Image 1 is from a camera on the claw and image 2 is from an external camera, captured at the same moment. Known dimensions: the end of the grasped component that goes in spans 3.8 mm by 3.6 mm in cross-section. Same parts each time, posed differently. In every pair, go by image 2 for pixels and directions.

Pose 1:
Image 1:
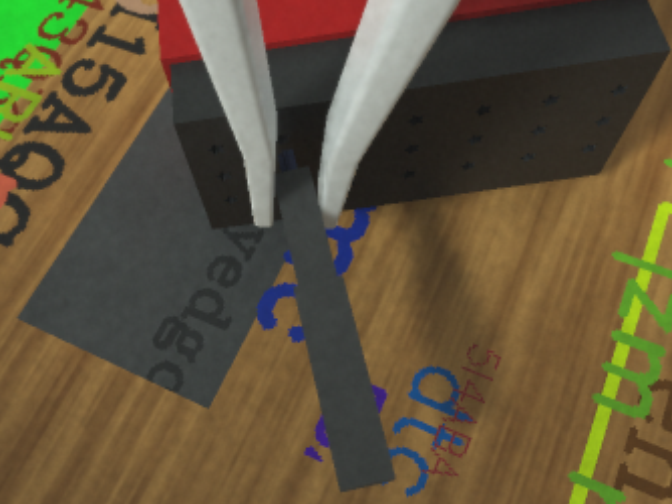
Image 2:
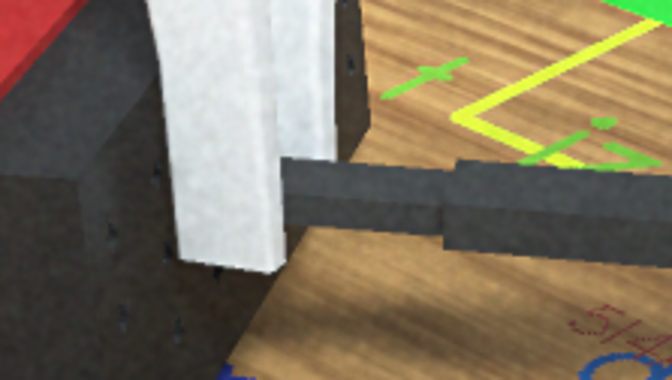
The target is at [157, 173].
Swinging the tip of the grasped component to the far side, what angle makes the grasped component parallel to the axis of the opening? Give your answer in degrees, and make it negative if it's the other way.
6
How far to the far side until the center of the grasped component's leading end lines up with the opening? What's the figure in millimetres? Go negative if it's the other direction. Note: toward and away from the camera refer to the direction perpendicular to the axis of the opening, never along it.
-0.9
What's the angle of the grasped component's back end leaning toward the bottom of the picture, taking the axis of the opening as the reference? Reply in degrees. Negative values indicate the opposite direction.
1

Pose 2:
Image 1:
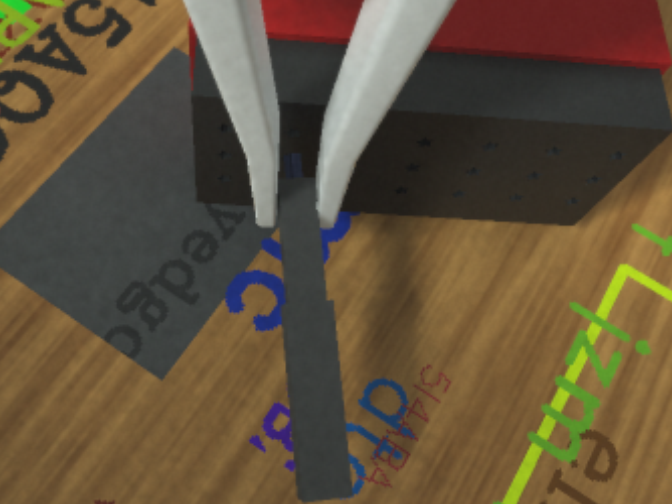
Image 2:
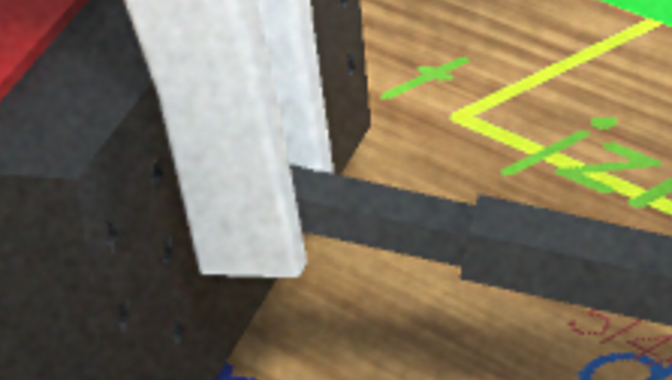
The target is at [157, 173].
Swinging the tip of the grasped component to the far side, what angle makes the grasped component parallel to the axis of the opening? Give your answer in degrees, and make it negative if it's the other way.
14
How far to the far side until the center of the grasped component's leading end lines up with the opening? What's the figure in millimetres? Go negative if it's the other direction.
0.0
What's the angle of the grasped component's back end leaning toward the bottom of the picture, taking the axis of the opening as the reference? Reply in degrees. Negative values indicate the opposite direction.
9

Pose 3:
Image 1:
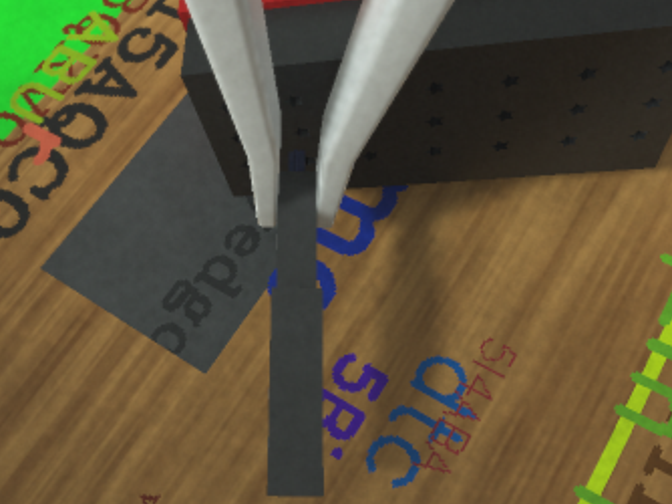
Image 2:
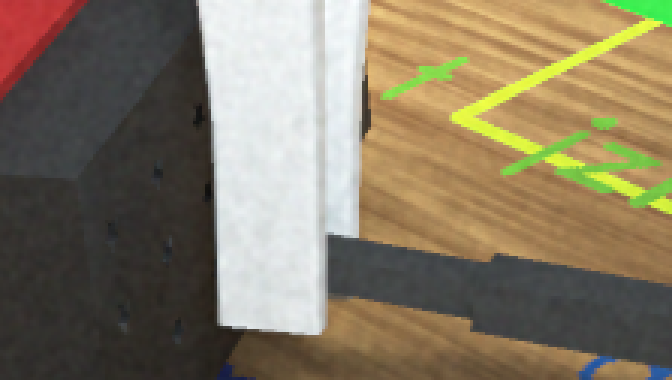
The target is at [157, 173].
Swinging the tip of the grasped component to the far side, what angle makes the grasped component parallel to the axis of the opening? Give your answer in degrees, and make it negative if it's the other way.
4
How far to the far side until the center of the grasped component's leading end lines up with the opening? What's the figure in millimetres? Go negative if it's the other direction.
-4.0
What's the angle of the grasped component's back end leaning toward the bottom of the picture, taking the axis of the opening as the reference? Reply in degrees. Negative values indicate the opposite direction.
6
